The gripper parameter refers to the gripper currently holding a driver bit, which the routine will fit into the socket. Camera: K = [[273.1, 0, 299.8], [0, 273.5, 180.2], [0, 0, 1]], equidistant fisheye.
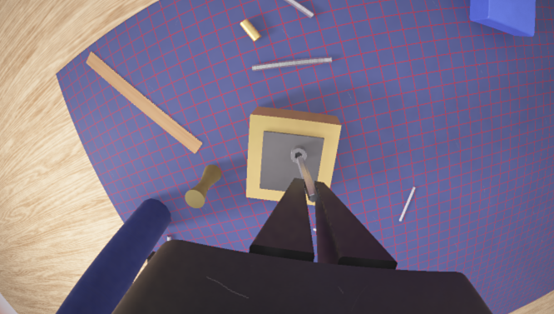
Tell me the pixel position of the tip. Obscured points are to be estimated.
(300, 159)
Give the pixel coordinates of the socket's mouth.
(298, 155)
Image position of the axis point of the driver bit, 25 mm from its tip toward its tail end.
(303, 168)
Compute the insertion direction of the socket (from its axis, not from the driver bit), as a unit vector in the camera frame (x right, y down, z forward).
[0.02, -0.44, 0.90]
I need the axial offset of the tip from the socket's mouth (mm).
7.0 mm
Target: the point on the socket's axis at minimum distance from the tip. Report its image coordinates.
(298, 158)
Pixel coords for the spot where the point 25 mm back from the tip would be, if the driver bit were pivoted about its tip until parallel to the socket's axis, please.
(299, 170)
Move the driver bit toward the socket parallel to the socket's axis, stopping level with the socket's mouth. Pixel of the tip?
(300, 156)
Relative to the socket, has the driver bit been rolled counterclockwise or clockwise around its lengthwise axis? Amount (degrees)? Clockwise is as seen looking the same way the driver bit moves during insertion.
Unclear from this view: somewhere between 28.0° clockwise and 8.0° counterclockwise. A closer look or another angle would help.
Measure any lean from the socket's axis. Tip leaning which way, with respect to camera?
Away from the camera.
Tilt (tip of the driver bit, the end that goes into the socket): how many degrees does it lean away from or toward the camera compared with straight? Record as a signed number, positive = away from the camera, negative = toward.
4.6°
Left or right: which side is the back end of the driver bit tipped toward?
Right
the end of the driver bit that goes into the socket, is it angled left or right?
left
